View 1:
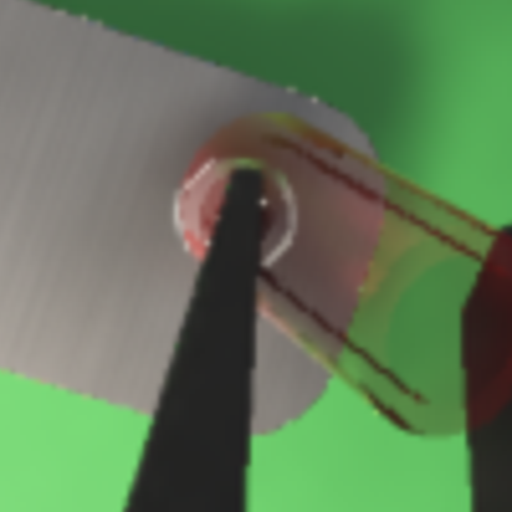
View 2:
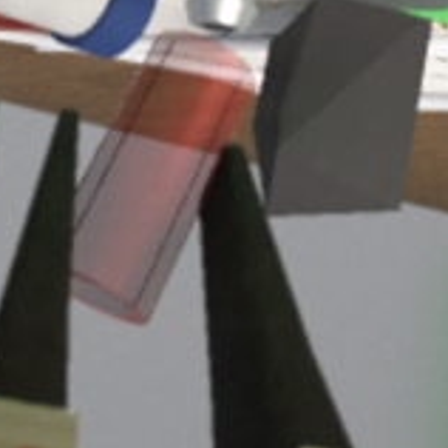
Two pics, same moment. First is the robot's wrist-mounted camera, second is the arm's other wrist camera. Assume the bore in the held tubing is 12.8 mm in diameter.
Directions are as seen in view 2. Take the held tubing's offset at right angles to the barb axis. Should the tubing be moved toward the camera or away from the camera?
toward the camera
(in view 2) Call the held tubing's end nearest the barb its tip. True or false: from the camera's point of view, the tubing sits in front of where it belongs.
False
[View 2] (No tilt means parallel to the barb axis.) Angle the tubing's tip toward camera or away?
toward
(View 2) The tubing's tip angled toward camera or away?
away
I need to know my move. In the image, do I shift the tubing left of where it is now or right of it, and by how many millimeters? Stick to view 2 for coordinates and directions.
Right of it, 1.1 mm
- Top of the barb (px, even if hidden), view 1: (244, 217)
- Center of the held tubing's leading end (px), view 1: (260, 195)
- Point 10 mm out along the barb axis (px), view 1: (256, 222)
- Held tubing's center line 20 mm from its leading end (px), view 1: (345, 254)
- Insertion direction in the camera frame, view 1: [-0.19, 0.12, 0.97]
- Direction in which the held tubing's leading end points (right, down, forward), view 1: [-0.45, -0.13, 0.88]
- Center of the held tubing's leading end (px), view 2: (206, 61)
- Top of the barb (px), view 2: (218, 27)
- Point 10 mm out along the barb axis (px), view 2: (208, 88)
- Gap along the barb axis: 0.53 cm
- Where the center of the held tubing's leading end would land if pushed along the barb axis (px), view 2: (211, 29)
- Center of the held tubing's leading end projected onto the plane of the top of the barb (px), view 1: (253, 193)
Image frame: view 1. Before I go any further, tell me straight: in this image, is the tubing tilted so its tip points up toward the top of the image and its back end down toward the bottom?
Yes
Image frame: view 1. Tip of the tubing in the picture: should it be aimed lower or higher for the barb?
lower
